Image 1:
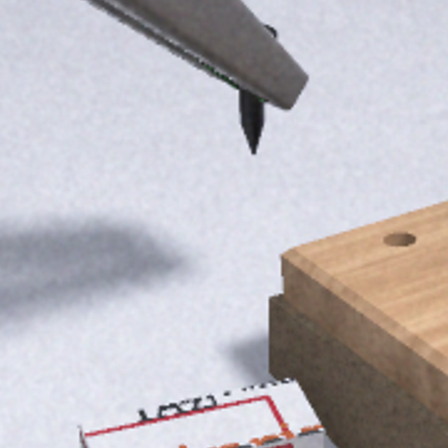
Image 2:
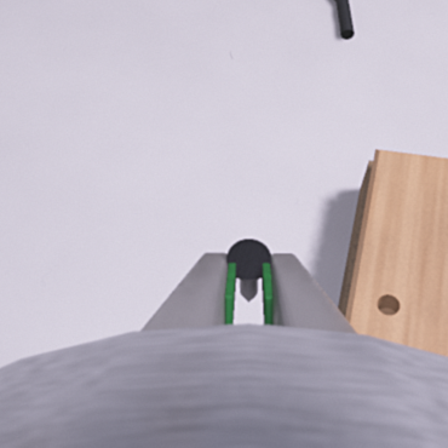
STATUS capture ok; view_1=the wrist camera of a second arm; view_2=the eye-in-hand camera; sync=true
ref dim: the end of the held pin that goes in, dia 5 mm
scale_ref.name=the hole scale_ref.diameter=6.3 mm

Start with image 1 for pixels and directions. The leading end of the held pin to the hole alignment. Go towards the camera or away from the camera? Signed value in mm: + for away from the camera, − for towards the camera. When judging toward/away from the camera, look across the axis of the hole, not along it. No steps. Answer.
-27.0

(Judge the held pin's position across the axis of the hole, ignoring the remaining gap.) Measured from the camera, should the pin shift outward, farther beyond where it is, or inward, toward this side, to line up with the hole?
Inward

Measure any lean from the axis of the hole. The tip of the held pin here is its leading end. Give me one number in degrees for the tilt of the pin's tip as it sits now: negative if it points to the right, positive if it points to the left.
+2°

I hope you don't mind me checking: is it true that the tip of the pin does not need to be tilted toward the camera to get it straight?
No

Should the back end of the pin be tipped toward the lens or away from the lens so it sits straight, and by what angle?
Away from the lens, 7°
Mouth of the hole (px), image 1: (399, 239)
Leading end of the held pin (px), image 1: (253, 154)
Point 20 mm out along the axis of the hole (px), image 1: (395, 140)
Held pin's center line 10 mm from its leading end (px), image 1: (252, 109)
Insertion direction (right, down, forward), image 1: [0.04, 0.89, 0.45]
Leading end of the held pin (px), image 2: (248, 301)
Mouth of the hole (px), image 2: (388, 304)
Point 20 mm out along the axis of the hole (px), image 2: (393, 270)
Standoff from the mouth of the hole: 8.1 mm
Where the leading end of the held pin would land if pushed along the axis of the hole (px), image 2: (252, 313)
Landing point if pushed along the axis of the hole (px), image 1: (256, 191)

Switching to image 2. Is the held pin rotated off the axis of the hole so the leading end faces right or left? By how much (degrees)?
7° left

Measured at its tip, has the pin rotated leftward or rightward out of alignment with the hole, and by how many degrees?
Leftward, 7°

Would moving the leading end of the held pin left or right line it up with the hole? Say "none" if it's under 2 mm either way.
Right

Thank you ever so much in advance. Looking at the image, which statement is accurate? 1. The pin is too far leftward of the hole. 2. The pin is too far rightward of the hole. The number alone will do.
1
